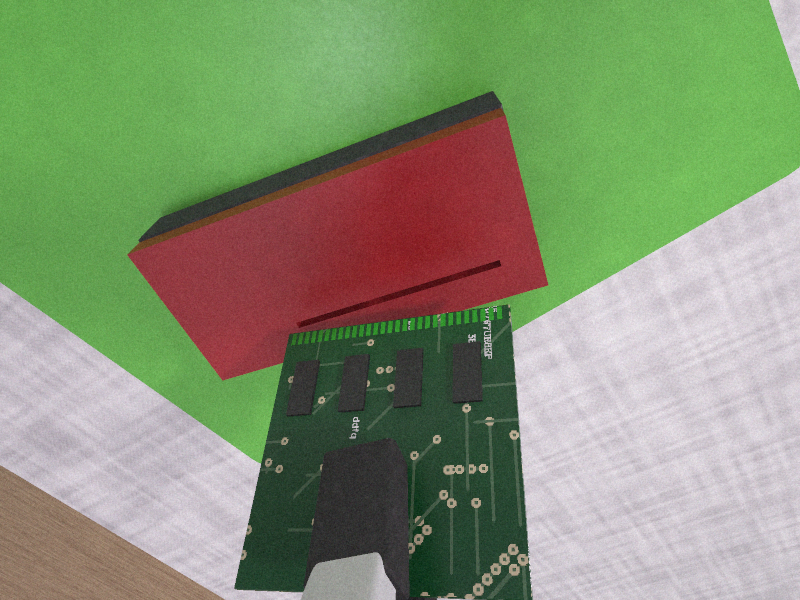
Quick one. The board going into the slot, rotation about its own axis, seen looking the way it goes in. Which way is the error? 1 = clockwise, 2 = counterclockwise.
1

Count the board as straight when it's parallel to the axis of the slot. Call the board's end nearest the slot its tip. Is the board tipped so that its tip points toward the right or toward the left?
Its tip points toward the right.

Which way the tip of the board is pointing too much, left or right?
It points too much to the right.

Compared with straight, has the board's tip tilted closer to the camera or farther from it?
Closer to the camera.

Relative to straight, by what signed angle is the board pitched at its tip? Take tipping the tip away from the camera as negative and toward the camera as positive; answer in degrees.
+22°

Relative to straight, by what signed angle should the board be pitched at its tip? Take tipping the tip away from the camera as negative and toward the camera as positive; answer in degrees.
-22°
